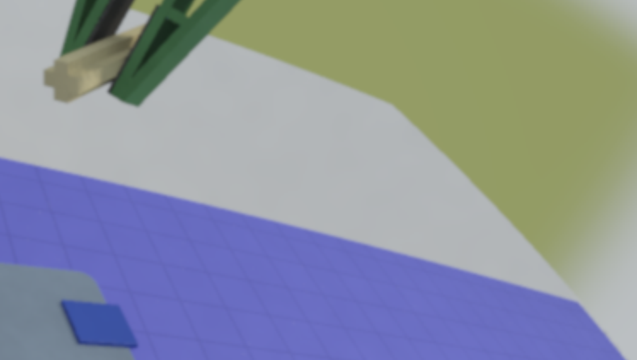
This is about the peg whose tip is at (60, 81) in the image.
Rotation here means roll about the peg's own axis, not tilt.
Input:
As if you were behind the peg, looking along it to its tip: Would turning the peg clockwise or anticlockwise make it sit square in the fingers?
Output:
Anticlockwise

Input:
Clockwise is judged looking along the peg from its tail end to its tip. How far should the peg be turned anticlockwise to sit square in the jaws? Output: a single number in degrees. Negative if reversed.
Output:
18.4

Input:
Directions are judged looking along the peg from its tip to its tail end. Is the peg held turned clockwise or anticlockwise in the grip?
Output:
Anticlockwise

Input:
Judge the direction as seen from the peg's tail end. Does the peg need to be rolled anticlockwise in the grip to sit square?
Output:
Yes

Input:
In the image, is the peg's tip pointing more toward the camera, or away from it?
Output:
Toward
